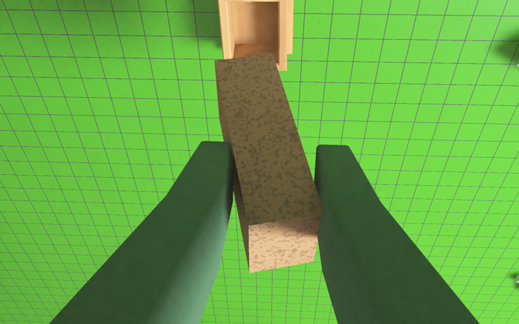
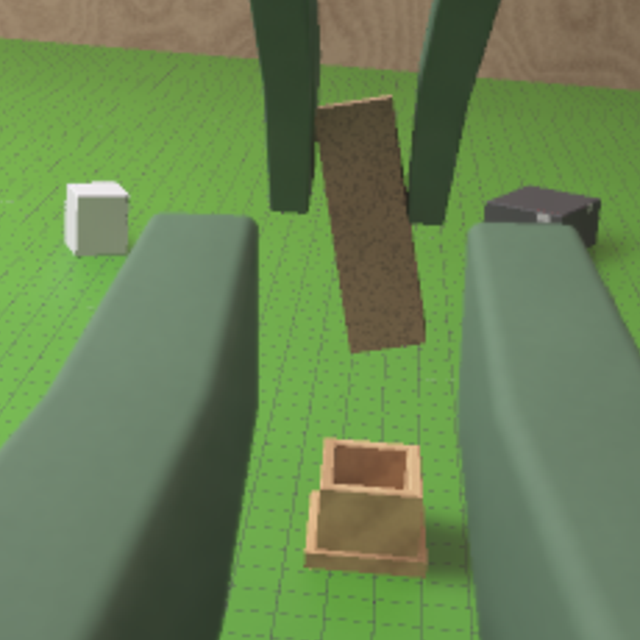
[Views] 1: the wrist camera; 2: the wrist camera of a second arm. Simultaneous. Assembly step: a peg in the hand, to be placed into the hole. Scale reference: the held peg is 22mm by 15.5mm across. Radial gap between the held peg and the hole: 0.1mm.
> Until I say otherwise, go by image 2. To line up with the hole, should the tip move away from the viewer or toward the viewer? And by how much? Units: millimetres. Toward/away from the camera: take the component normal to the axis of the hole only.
away, 0.2 mm

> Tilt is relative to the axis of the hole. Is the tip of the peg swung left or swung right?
It's swung right.

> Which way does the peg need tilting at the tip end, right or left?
Left

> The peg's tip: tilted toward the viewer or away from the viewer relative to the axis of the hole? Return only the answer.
toward
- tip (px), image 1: (244, 87)
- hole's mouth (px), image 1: (253, 34)
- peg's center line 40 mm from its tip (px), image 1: (274, 207)
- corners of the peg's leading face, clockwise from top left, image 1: (214, 60), (272, 53), (270, 111), (219, 118)
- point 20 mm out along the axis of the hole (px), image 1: (250, 70)
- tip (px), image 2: (389, 339)
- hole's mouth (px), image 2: (372, 465)
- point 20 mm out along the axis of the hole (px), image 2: (380, 377)
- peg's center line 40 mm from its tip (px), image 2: (360, 149)
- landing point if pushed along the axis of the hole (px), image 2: (377, 466)
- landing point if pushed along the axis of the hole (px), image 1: (250, 34)
